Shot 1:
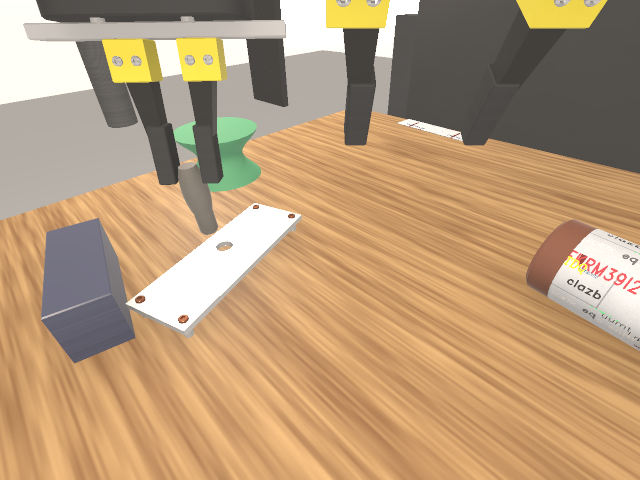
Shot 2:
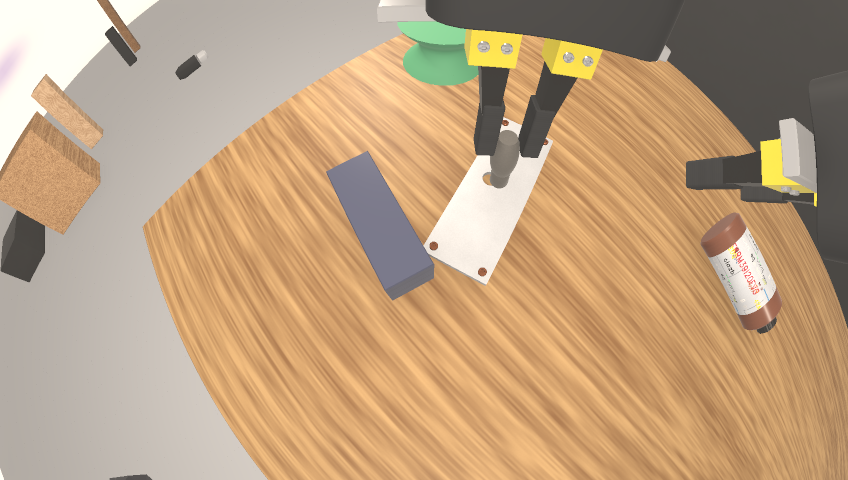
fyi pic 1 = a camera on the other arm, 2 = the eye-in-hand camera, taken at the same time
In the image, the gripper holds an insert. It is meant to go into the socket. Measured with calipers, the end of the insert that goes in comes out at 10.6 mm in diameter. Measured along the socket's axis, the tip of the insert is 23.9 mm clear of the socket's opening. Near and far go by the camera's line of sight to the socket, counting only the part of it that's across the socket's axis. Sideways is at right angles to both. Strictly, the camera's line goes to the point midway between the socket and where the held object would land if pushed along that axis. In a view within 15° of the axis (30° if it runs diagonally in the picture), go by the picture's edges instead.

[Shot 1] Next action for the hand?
Swing the insert's top 4° right, pivoting on its tip. Shift the insert 6.2 mm right and 15.1 mm to the far side. Then guide it straight in.

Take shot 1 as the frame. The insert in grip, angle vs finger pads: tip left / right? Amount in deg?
right, 5°

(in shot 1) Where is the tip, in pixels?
[209, 230]

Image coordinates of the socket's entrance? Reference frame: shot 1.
[224, 246]

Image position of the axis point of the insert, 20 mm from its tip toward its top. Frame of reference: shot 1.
[199, 200]

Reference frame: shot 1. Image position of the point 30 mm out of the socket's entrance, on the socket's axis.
[215, 207]

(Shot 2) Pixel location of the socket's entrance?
[490, 178]

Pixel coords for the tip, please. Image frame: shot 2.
[498, 181]

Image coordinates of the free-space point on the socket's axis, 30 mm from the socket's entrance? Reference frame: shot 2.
[499, 152]

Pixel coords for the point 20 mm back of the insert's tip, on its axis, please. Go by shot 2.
[502, 162]

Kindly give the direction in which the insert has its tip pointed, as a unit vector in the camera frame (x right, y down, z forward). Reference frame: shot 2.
[0.09, 0.33, 0.94]

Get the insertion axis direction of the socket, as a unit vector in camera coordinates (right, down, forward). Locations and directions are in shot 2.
[0.02, 0.33, 0.94]

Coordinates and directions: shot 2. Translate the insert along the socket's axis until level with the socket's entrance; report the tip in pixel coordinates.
[491, 200]

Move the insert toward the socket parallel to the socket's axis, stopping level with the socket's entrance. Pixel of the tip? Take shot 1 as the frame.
[218, 261]

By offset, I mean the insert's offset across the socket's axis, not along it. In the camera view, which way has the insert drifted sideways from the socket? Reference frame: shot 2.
To the right

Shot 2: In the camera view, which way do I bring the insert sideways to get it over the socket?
To the left
